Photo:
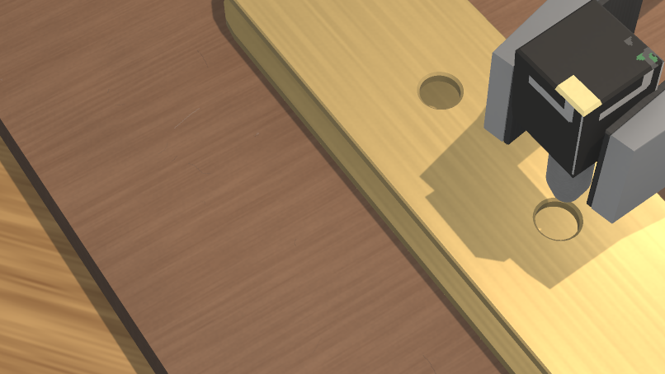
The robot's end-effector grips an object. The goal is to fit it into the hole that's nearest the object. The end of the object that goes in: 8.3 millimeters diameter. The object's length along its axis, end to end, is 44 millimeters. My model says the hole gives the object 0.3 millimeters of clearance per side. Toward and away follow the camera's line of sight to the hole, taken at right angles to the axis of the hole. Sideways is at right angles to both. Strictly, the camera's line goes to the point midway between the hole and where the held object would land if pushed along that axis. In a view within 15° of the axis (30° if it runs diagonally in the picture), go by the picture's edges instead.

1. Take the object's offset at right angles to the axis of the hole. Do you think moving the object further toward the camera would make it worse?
Yes
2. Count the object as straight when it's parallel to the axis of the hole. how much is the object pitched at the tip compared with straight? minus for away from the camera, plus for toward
-4°
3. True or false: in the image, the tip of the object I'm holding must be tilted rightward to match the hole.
False
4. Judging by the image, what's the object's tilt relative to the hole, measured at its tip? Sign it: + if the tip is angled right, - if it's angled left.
5°
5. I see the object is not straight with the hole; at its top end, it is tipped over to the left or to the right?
It is tipped to the left.
